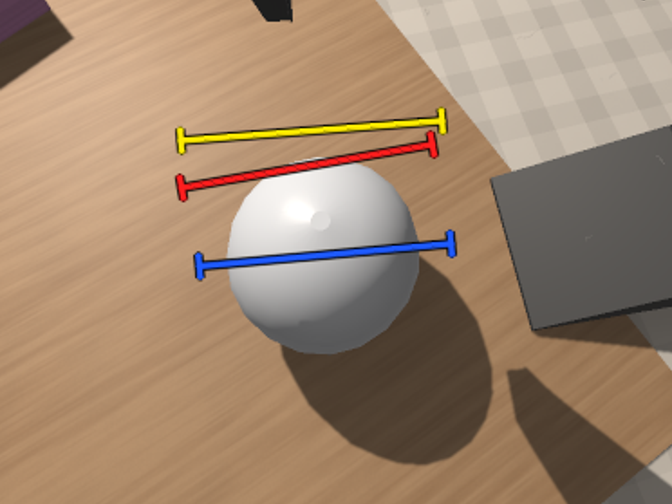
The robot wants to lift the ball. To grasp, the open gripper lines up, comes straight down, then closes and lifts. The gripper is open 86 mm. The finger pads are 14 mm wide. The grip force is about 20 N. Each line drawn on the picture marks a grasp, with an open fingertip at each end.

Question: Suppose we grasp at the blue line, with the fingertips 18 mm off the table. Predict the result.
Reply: It's held firmly, and lifts cleanly.
